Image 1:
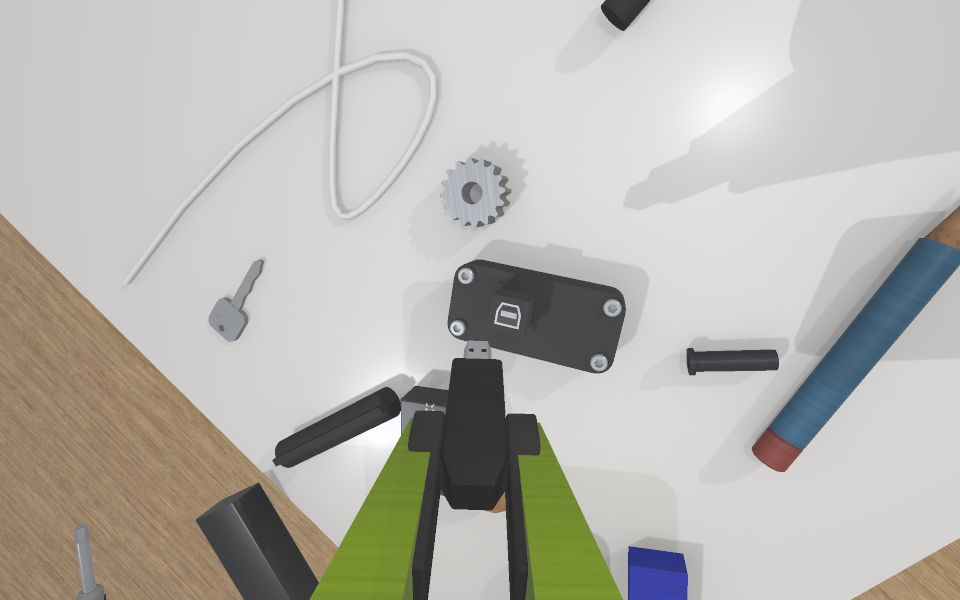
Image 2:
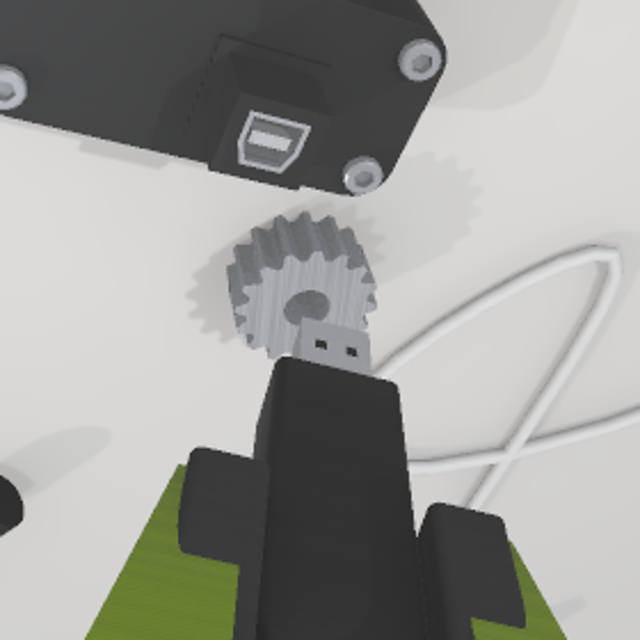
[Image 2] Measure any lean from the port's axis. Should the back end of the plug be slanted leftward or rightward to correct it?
It should be slanted rightward.

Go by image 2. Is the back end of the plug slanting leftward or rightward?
It slants leftward.

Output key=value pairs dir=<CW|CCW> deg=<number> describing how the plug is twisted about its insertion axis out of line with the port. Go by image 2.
dir=CCW deg=6

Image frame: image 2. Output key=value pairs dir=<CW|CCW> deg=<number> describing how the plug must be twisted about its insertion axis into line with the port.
dir=CW deg=6

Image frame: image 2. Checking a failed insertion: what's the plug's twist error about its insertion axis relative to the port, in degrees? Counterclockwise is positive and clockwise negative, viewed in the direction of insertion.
6°

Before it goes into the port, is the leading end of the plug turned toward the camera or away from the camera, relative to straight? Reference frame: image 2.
away

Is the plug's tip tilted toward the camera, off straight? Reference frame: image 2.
No.
